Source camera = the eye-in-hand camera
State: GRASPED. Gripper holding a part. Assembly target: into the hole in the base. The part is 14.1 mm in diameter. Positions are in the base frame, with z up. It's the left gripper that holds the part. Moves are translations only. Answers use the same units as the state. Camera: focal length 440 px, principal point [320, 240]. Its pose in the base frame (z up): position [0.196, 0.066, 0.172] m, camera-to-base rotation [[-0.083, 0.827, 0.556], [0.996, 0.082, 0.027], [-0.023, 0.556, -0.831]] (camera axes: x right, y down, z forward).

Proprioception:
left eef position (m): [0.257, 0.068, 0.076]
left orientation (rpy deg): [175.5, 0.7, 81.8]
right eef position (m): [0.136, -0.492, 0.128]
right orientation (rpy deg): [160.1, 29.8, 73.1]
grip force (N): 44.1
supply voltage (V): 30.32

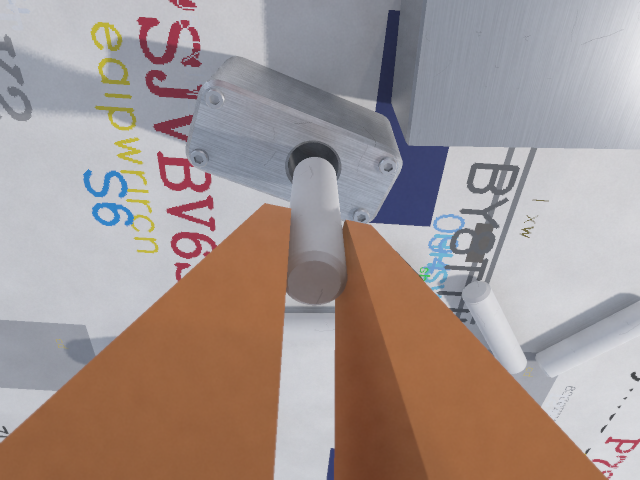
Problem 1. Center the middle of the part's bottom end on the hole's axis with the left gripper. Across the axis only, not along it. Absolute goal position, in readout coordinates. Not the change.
[0.256, 0.067, 0.076]

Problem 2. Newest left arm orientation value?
[175.5, 0.7, 81.8]
